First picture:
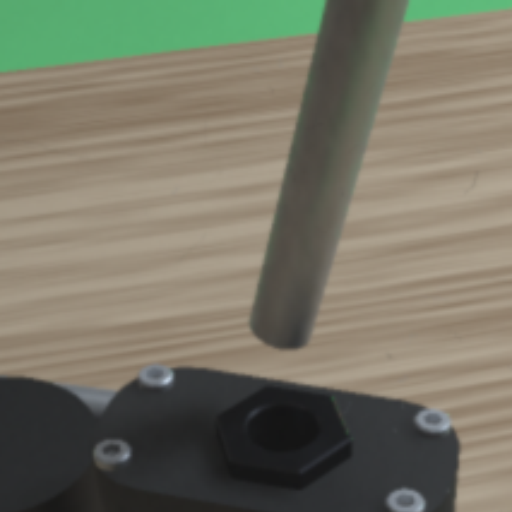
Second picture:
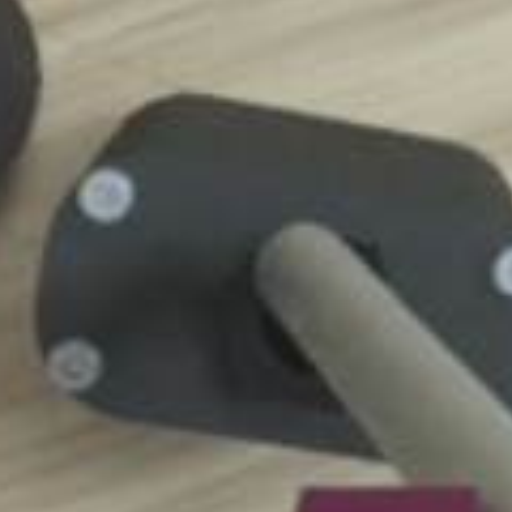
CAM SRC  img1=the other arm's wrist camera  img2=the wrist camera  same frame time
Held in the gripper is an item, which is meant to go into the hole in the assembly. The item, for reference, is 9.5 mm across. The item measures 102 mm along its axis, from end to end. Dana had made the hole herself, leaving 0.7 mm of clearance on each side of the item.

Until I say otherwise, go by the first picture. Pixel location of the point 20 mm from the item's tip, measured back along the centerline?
(311, 211)

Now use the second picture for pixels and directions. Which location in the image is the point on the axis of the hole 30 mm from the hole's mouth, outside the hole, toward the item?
(303, 414)

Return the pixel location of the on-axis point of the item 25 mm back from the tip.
(368, 346)

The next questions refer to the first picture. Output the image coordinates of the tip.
(280, 328)

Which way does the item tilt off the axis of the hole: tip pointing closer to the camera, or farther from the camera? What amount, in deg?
5 degrees farther

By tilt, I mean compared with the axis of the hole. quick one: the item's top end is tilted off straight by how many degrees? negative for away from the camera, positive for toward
+5°

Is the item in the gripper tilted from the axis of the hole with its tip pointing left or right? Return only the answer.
Left

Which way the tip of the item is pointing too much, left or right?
It points too much to the left.

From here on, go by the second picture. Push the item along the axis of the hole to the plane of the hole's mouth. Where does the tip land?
(304, 245)

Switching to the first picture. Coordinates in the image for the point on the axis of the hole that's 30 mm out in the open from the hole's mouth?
(272, 245)

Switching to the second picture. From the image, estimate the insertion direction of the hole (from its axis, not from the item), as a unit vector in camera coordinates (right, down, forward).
[-0.11, -0.16, 0.98]

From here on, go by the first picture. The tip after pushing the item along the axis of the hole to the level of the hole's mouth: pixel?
(283, 388)

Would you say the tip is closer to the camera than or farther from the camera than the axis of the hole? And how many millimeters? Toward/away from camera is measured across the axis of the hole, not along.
9.0 mm farther

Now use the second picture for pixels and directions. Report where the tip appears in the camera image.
(301, 269)

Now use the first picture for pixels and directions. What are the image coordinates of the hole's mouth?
(282, 426)

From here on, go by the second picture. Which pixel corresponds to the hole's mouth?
(310, 326)

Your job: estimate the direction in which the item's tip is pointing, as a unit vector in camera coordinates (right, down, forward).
[-0.36, -0.20, 0.91]
